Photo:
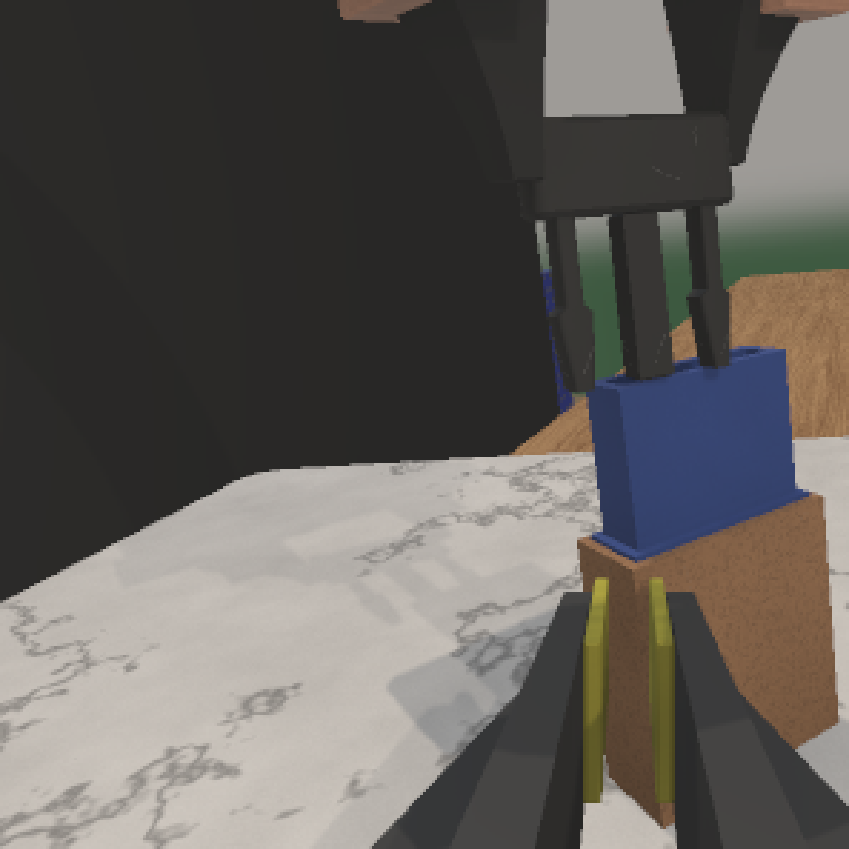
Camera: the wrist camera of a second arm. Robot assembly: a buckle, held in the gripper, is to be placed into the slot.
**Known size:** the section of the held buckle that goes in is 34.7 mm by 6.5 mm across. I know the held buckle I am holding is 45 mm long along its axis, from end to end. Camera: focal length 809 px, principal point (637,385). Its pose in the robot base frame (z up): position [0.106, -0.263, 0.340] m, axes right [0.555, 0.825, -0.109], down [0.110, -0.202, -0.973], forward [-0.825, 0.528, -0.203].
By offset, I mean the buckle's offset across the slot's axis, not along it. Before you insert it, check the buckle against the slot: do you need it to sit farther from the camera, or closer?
Farther
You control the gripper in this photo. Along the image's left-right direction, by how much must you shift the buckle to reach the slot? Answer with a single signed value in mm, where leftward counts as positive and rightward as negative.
-7.5 mm
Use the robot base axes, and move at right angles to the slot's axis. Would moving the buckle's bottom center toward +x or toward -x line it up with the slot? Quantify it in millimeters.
4.9 mm -x
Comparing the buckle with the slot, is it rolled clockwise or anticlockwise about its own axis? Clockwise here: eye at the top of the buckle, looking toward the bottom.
Clockwise
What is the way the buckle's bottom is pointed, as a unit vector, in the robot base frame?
[0.04, -0.03, -1.00]
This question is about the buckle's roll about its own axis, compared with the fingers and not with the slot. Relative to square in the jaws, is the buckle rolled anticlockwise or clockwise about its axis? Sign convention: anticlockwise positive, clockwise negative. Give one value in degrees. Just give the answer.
-11
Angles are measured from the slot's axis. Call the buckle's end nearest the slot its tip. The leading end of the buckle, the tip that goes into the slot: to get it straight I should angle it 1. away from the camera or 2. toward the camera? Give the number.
1
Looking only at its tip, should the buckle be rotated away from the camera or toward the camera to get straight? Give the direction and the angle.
Away from the camera, 3°
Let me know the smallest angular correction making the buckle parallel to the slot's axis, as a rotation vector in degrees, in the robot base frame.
[2, 3, 0]
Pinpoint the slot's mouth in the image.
(688,365)
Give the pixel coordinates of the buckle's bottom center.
(649,377)
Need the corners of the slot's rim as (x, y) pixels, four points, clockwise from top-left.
(603,381), (744,348), (767,350), (623,385)
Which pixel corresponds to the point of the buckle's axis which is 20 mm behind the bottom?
(638,266)
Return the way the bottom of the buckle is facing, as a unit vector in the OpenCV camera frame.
[0.11, 0.98, 0.15]
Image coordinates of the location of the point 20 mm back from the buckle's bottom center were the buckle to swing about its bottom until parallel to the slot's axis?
(637,267)
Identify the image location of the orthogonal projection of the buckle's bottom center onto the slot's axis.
(688,362)
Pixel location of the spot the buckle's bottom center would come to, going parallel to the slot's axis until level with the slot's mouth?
(650,380)
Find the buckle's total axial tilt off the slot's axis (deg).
3
